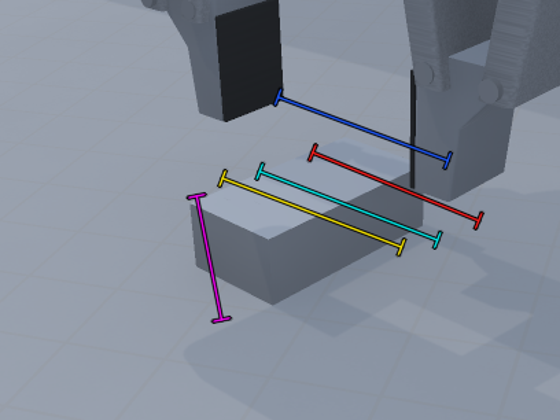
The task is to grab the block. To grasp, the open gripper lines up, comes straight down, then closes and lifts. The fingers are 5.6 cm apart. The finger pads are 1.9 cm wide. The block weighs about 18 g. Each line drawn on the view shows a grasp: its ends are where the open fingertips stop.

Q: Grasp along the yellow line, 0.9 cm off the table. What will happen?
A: It's held firmly, and lifts cleanly.
